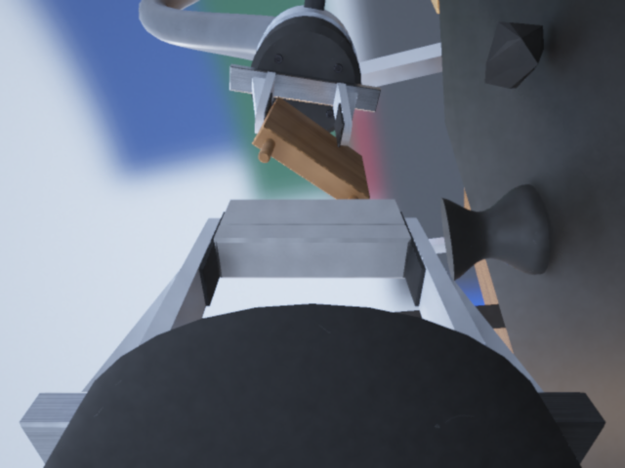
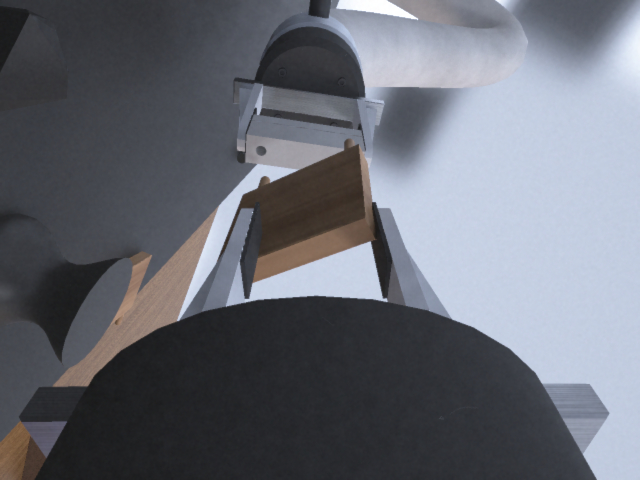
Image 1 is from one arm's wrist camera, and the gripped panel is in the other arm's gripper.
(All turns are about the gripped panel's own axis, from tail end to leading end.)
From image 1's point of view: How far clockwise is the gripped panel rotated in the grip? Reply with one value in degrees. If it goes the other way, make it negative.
27

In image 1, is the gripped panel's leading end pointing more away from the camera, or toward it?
toward
